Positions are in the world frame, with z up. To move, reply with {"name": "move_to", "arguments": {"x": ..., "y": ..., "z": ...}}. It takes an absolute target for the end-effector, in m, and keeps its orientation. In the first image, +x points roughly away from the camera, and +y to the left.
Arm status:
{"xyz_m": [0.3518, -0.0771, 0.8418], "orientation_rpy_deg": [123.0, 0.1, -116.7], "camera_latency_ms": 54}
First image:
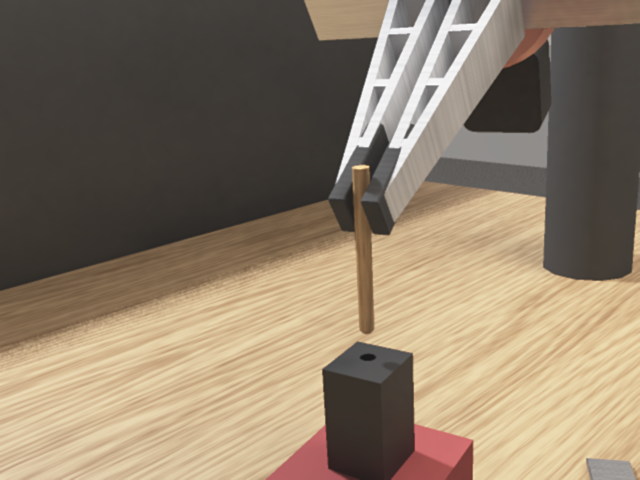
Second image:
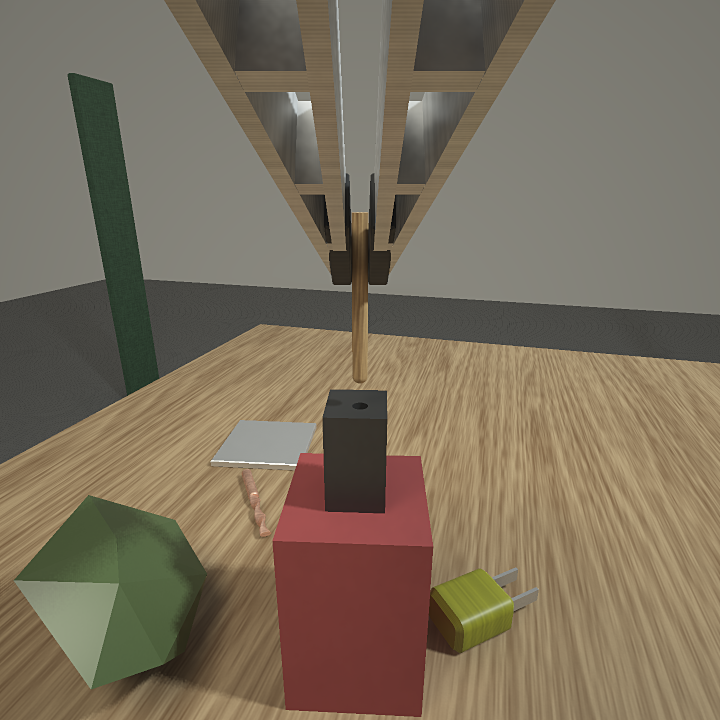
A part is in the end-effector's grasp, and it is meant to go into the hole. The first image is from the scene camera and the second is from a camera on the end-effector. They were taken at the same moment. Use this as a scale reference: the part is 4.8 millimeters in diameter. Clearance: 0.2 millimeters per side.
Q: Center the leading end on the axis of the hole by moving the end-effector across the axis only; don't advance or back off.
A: {"name": "move_to", "arguments": {"x": 0.3519, "y": -0.0771, "z": 0.8418}}
